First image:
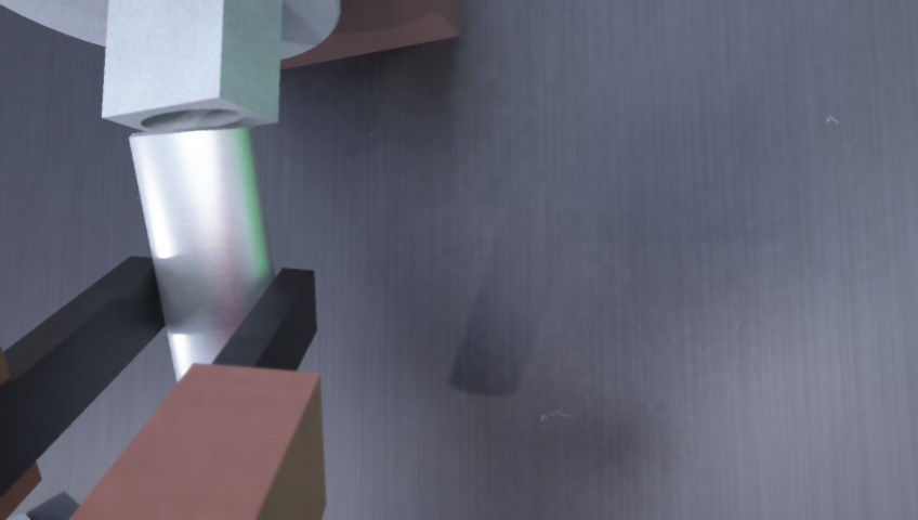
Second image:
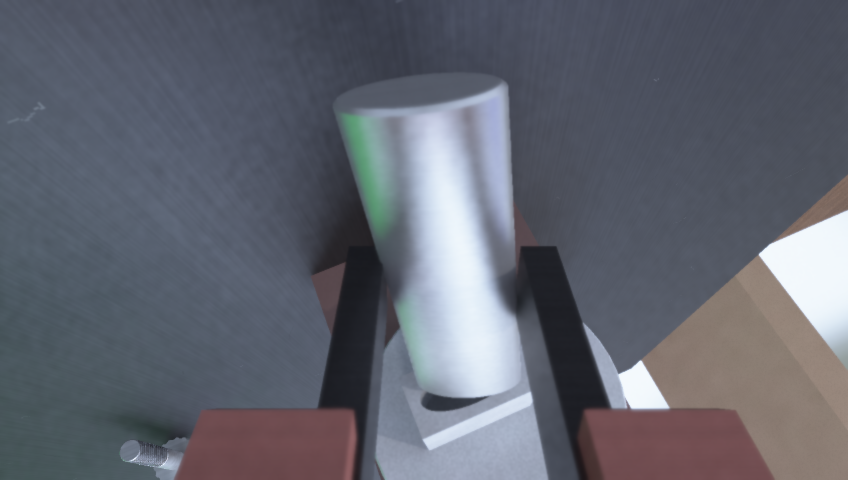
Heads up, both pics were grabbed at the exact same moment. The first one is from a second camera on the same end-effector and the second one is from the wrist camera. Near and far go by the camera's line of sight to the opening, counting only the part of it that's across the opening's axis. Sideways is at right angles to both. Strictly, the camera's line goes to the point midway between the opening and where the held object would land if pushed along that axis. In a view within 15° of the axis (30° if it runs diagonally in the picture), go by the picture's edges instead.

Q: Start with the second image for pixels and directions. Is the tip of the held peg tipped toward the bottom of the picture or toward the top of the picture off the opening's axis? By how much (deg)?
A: 18 degrees down

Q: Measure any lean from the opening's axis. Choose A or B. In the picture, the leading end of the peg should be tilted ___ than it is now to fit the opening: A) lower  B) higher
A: B

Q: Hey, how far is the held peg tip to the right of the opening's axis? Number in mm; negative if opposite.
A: 0.0

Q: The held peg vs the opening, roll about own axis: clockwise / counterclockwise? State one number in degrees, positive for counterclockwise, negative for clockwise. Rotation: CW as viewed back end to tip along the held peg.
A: -23

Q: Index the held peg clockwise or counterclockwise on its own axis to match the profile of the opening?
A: Counterclockwise

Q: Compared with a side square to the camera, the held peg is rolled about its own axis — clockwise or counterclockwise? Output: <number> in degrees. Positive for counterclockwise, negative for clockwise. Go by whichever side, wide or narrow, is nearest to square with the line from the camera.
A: -8

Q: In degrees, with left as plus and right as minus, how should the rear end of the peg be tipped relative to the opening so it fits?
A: -5°

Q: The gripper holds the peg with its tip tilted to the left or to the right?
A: The tip is tilted to the right.

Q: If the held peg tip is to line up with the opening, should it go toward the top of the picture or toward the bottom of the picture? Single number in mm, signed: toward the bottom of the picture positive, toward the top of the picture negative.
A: 0.1

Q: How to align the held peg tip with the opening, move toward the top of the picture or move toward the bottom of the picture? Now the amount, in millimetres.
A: 0.1 mm down
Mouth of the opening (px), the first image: (190, 120)
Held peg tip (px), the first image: (190, 128)
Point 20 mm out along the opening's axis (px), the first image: (185, 236)
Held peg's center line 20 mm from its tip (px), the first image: (210, 243)
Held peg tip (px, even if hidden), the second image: (468, 380)
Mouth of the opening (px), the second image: (468, 382)
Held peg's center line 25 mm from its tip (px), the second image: (455, 306)
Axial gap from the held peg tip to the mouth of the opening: 1.5 mm
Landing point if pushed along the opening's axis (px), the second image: (468, 381)
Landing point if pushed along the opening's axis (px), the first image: (191, 120)
